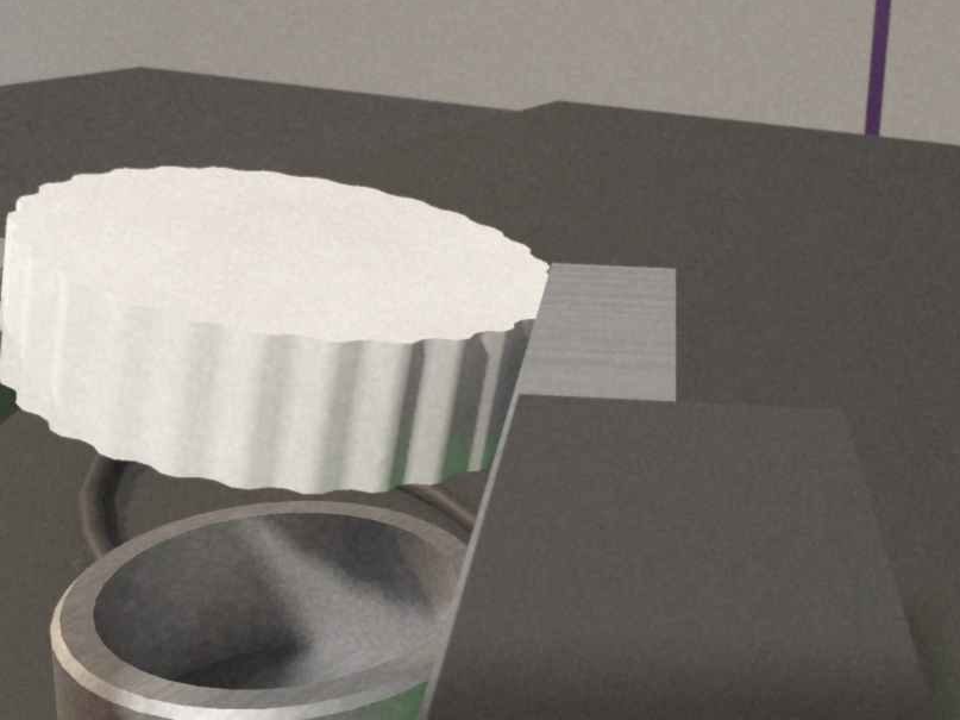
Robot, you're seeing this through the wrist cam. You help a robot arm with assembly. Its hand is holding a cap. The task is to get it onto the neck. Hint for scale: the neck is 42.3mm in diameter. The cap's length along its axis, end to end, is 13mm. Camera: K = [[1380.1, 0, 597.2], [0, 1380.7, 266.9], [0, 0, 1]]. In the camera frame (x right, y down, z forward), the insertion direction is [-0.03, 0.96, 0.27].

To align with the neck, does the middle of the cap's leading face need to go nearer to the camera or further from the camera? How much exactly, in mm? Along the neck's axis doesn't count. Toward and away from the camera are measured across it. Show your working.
Bottom at (278, 371), neck at (280, 590)
Gap along the axis ≈ 22.4 mm
Pushed straight on, it lands at (285, 584)
Its miss has a component of 5.4 px further from the camera
Scale that way ≈ 4.93 px/mm
Offset = 5.4 / 4.93 = 1.1 mm
=> nearer, 1.1 mm
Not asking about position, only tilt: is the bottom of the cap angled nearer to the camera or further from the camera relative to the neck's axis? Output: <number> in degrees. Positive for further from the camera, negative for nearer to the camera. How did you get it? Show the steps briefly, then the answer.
If it were straight, the cap would be seen about 70° from end-on
It's seen about 68° from end-on
Its top leans 70 - 68 = 2° nearer to the camera, so its bottom points further from the camera
=> +2
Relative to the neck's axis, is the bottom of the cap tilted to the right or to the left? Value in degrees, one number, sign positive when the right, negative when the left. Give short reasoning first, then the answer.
Bottom at (278, 371)
10 mm back along its center line: (292, 272)
If it were straight, that would be at (275, 269)
The difference has a component of 17.0 px to the right
At about 11.05 px/mm, that's 17.0 / 11.05 = 1.5 mm
Its top leans asin(1.5 / 10) = 9° that way, so its bottom points to the left
=> -9
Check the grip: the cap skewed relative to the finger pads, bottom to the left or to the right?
left
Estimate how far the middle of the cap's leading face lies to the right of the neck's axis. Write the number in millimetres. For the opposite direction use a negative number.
+0.5
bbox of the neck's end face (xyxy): [59, 501, 486, 709]
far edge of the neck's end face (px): (277, 502)
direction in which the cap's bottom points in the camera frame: [-0.19, 0.94, 0.28]
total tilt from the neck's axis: 9°
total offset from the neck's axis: 1.2 mm
